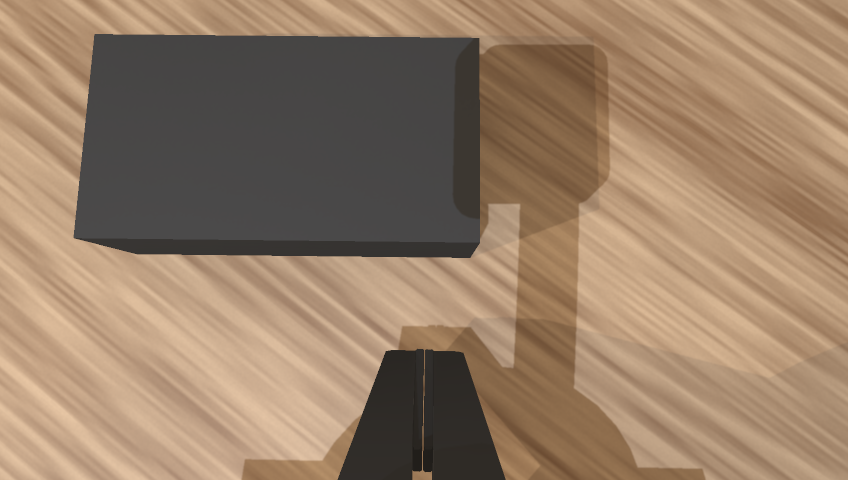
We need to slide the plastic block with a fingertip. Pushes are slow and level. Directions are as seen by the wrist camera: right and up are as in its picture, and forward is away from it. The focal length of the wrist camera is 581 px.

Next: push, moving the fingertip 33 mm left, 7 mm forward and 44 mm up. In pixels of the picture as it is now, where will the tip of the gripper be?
(285, 167)

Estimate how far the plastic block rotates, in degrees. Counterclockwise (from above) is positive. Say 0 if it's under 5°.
0
